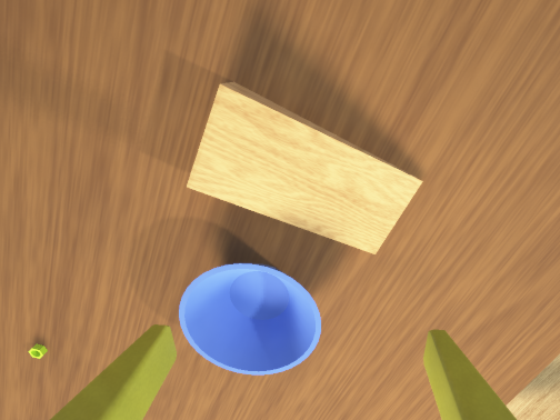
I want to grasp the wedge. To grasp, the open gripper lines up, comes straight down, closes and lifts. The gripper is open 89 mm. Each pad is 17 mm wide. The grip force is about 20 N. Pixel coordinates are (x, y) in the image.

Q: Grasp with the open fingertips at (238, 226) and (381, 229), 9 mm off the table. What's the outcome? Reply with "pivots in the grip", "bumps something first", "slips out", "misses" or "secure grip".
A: slips out
